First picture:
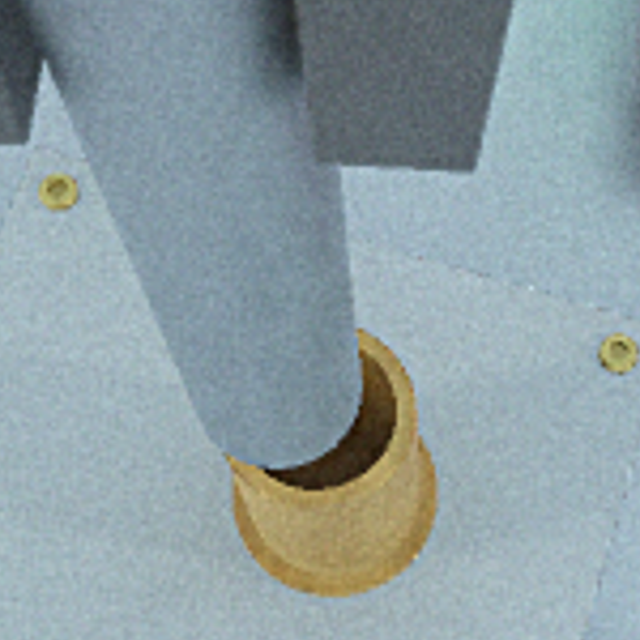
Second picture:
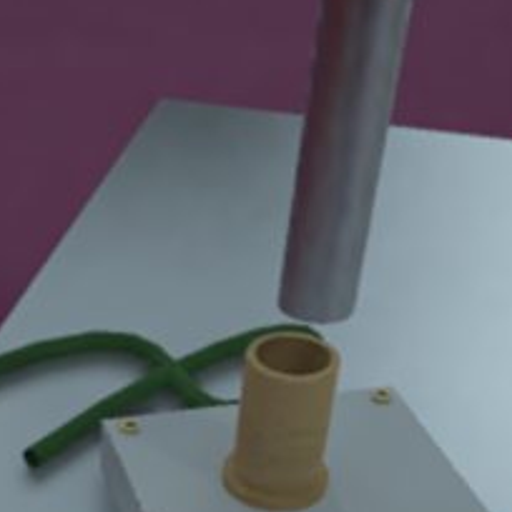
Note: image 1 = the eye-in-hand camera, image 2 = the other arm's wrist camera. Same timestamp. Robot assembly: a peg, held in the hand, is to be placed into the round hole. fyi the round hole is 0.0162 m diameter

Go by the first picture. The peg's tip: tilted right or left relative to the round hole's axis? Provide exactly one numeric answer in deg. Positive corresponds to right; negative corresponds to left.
0
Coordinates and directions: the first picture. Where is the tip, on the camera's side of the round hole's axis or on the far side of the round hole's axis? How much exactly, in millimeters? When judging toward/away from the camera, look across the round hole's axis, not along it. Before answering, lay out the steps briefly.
The first picture: tip at (277, 387), round hole at (316, 412)
The second picture: tip at (315, 305), round hole at (293, 355)
Let g be the gap along the axis, d the offset away from the first picture's camera, and s the offset to the right in the first picture
s ≈ -3.1 mm
In the first picture it looks 3.1 mm out along the axis: 0.31 g + 0.95 d + 0.03 s = 3.1
In the second picture it looks 10.5 mm out along the axis: 0.86 g - 0.42 d + 0.28 s = 10.5
Solving: g = 12.8 mm, d = -0.8 mm
Answer: 0.8 mm to the camera's side
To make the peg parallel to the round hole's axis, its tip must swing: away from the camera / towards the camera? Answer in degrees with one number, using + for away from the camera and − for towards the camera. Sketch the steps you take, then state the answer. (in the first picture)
If it were straight, the peg would be seen about 19° from end-on
It's seen about 18° from end-on
Its upper end leans 19 - 18 = 1° towards the camera, so its tip points away from the camera
Answer: -1
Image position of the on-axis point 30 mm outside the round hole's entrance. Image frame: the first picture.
(291, 303)
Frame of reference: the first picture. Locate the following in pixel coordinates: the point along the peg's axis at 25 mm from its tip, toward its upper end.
(252, 292)
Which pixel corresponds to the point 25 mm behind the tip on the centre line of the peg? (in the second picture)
(334, 188)
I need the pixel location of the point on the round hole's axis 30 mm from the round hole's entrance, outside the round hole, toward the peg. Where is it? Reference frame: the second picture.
(313, 223)
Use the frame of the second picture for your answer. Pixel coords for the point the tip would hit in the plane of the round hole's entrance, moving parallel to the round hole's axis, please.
(307, 359)
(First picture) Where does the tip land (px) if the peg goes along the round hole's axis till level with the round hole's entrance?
(289, 427)
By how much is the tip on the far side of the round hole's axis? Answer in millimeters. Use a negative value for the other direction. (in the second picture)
-1.0
